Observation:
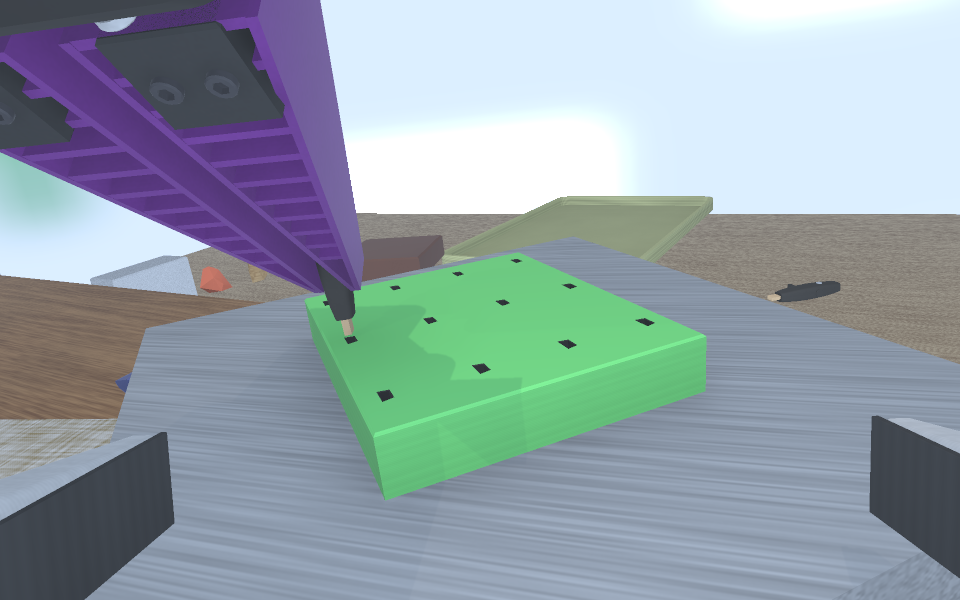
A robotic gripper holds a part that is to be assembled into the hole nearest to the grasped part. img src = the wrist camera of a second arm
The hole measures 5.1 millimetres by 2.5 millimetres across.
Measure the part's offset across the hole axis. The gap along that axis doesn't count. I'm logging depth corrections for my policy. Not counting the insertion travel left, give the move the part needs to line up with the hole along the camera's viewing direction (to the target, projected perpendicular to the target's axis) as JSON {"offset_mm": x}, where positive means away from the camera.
{"offset_mm": -2.5}

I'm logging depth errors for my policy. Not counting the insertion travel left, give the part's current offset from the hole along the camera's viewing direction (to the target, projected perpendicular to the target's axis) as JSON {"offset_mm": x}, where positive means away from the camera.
{"offset_mm": 2.5}

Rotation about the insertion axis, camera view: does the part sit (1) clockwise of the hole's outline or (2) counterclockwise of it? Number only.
1

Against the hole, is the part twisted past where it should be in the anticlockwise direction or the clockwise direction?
clockwise

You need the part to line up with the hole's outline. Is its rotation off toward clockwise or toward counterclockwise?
It's off toward clockwise.

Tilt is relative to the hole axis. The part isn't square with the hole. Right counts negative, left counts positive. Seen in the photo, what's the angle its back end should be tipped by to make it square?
-3°

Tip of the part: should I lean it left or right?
Left.

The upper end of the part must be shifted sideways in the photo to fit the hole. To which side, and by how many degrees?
Right, 3°
